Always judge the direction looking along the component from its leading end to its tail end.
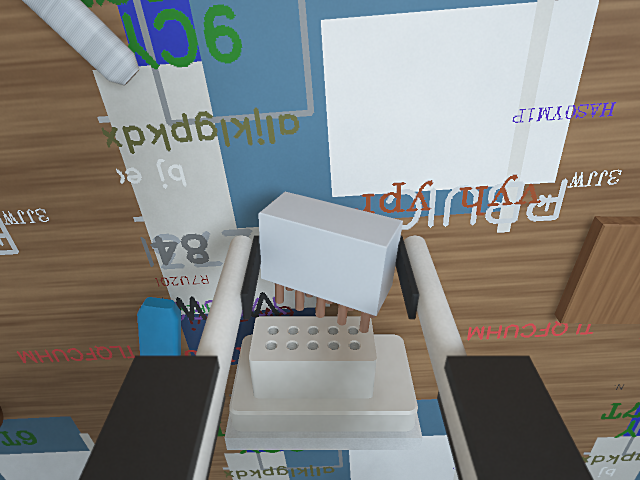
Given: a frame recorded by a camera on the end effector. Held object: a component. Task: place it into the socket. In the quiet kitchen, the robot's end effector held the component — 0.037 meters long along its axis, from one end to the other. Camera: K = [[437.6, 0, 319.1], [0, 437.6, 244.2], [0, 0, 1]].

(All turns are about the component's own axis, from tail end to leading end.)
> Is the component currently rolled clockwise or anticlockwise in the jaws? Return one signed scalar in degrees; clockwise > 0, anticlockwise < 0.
-24
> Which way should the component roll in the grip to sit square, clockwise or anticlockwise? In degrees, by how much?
Clockwise, 24°
